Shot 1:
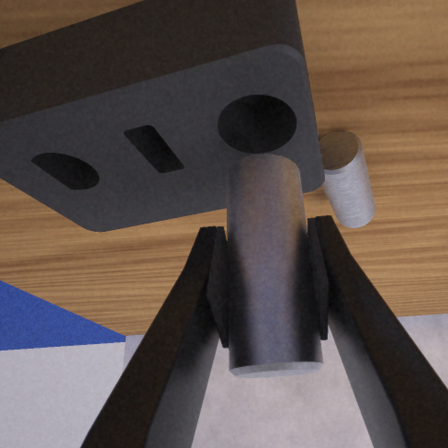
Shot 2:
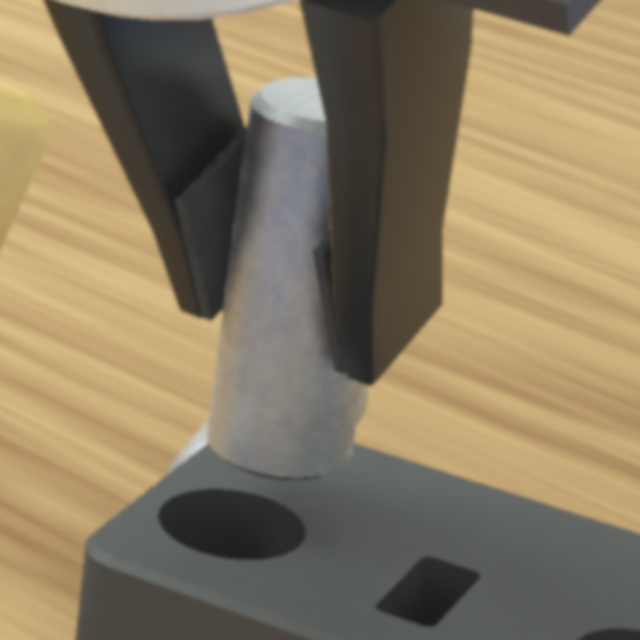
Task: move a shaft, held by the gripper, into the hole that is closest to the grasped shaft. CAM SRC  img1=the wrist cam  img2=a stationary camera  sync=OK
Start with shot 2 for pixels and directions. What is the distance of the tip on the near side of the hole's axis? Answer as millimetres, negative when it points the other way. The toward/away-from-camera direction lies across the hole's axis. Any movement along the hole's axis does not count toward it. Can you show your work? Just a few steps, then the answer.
Shot 2: tip at [278, 451], hole at [231, 523]
Shot 1: tip at [263, 174], hole at [257, 127]
Let g be the gap along the axis, d the offset away from shot 2's camera, and s the offset to the right in shot 2
s ≈ 5.7 mm
In shot 2 it looks 12.7 mm out along the axis: 0.88 g + 0.47 d = 12.7
In shot 1 it looks 0.8 mm across the axis (right is positive): 0.58 d - 0.82 s = 0.8
Solving: g = 9.4 mm, d = 9.4 mm
Final answer: -9.4

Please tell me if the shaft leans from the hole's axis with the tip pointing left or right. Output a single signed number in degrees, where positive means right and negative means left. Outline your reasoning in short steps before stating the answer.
Tip at [278, 451]
50 mm back along its center line: [319, 162]
If it were straight, that would be at [319, 162]
The difference has a component of 0.0 px right
At about 6.56 px/mm, that's 0.0 / 6.56 = 0.0 mm
Its tail end leans asin(0.0 / 50) = 0° that way
Final answer: 0
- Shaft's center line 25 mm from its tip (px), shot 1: [268, 245]
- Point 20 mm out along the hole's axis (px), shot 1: [261, 182]
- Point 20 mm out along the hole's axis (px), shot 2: [247, 412]
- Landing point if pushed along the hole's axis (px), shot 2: [270, 501]
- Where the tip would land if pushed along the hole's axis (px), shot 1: [261, 151]
